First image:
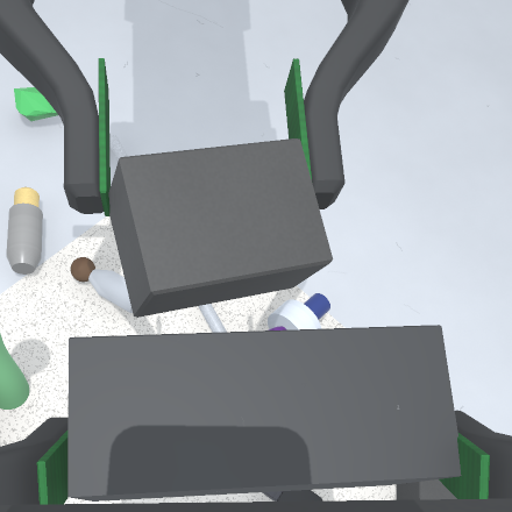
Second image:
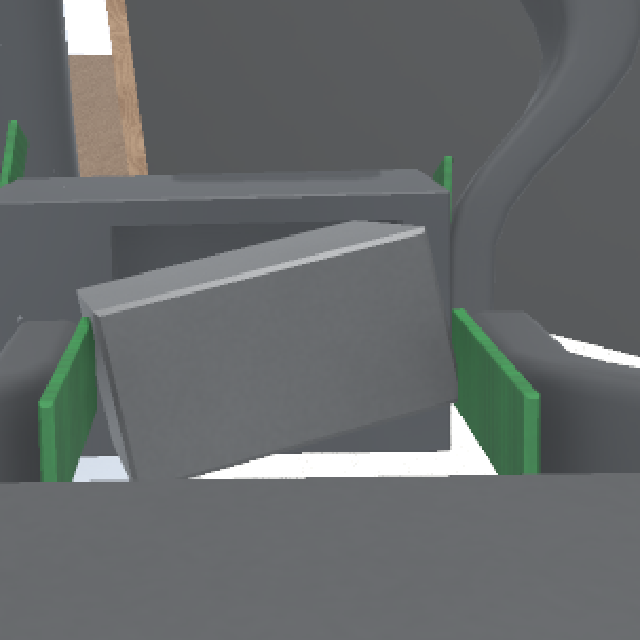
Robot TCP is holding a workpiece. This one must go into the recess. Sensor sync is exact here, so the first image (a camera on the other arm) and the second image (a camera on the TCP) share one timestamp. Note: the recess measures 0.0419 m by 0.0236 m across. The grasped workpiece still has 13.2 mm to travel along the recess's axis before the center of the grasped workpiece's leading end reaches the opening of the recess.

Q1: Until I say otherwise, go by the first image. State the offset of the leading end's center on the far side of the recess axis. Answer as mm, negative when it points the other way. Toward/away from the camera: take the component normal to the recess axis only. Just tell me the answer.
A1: 0
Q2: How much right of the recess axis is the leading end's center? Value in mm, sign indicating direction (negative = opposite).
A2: 4
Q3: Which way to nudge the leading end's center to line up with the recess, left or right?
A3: Left
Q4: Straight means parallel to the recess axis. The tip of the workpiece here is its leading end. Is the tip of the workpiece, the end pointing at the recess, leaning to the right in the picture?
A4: Yes
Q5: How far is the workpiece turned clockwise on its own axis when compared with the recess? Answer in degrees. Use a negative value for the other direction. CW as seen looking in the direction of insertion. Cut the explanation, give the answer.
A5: -11.2
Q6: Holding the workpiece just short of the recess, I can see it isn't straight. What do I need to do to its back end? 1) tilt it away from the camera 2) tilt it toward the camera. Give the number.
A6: 1
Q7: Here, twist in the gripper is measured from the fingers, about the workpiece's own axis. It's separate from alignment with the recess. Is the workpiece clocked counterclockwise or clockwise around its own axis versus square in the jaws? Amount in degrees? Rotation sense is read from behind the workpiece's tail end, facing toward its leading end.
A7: Counterclockwise, 12.0 degrees
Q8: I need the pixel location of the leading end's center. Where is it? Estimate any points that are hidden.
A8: (231, 291)
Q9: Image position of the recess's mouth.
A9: (217, 353)
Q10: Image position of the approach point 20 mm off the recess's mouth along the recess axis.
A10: (212, 261)
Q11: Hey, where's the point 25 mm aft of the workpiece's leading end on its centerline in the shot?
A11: (202, 178)
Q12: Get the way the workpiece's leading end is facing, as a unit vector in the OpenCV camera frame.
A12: [0.24, 0.96, -0.11]
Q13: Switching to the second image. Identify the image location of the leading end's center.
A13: (234, 327)
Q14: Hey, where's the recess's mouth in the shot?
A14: (258, 303)
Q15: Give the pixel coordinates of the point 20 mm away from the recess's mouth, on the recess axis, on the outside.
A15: (263, 340)
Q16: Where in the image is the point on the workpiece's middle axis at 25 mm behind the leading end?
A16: (280, 355)
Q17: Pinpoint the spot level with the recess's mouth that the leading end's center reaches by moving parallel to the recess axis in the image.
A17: (233, 304)
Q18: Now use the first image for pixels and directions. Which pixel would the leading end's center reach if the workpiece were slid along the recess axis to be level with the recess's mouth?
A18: (235, 352)
